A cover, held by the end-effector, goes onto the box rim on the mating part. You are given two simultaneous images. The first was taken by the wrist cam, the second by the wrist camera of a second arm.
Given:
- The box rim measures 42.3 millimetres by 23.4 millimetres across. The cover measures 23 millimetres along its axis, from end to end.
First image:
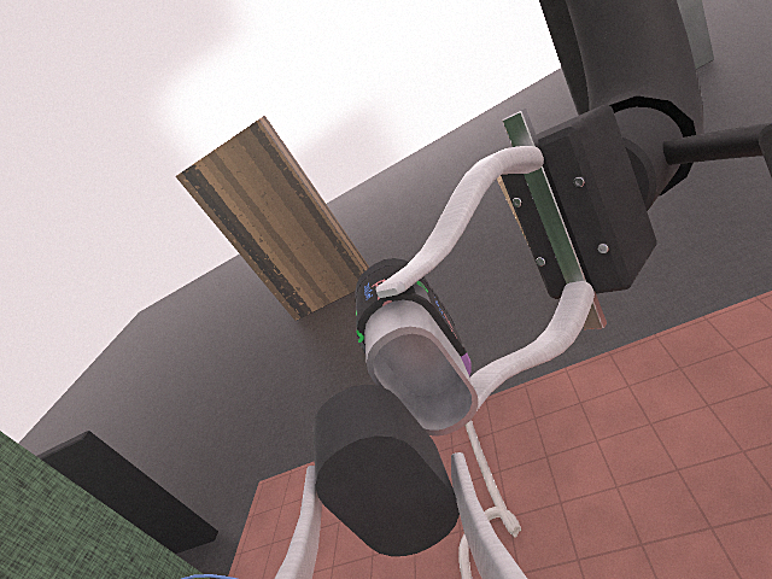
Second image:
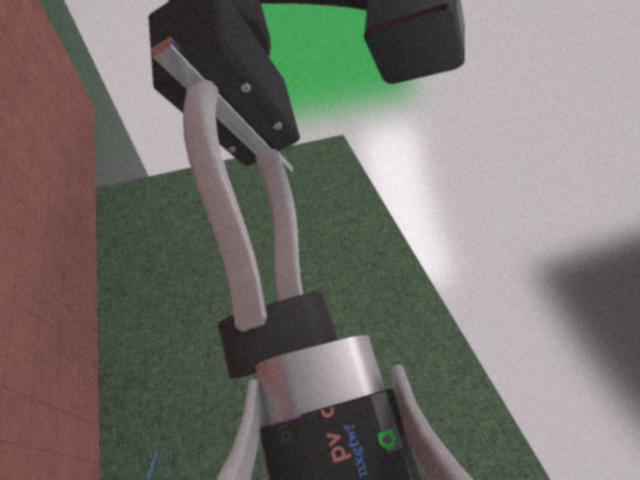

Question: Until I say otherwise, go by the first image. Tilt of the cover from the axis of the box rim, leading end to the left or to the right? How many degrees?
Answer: left, 6°
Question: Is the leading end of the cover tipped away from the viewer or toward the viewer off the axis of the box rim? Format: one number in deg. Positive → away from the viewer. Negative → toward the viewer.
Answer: -1
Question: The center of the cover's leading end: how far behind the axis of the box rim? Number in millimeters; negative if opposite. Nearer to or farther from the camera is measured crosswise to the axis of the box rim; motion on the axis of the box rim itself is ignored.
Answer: 17
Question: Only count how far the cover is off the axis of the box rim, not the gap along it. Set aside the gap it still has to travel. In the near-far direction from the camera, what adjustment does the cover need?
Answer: Move it nearer the camera.
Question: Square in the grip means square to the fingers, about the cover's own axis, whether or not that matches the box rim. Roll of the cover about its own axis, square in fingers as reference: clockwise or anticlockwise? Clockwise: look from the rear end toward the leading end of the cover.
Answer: anticlockwise
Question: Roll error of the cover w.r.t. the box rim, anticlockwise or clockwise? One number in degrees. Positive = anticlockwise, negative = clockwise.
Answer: -1
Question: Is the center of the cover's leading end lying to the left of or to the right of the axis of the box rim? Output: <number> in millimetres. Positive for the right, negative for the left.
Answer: -17
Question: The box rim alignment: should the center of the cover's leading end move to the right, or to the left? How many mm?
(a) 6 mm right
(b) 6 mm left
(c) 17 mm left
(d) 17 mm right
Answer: d
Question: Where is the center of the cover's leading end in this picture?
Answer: (378, 442)
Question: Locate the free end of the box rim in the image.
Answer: (424, 384)
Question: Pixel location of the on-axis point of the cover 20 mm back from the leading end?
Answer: (389, 492)
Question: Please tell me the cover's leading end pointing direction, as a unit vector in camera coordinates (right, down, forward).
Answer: [-0.17, -0.38, 0.91]
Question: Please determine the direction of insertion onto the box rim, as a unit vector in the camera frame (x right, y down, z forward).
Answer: [-0.07, -0.38, 0.92]
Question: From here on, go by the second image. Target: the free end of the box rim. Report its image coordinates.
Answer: (313, 352)
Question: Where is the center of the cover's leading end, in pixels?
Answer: (286, 361)
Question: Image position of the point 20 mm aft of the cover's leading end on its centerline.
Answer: (273, 315)
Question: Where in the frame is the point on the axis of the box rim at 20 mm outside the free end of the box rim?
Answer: (300, 300)
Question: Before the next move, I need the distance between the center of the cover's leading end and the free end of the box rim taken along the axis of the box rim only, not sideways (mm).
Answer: 2 mm
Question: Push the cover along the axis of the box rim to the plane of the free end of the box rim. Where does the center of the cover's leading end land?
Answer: (287, 366)
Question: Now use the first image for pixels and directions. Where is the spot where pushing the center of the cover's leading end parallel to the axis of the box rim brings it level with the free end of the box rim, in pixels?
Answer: (377, 437)
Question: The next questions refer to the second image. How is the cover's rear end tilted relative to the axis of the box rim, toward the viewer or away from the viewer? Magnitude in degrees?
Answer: toward, 5°
